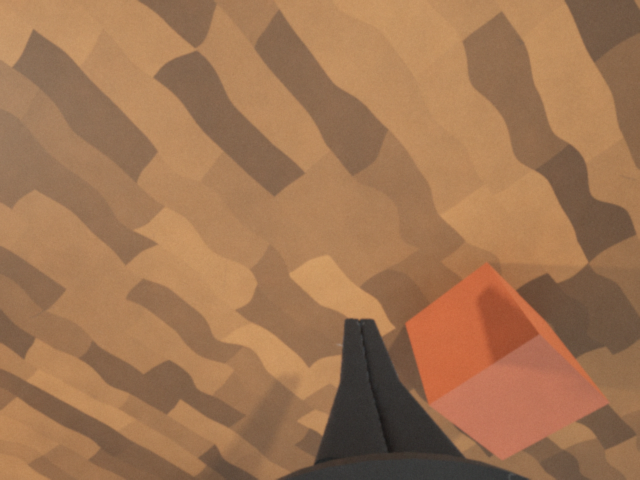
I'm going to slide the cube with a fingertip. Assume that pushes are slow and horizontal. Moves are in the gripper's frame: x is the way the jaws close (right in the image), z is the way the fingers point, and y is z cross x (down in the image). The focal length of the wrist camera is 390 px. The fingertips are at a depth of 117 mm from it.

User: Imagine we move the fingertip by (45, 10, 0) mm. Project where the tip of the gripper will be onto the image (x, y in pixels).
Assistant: (502, 349)

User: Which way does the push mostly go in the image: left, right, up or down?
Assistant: right

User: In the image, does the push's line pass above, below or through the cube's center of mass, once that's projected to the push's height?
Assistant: Above it

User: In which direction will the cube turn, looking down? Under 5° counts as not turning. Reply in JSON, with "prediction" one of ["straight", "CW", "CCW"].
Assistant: {"prediction": "CW"}
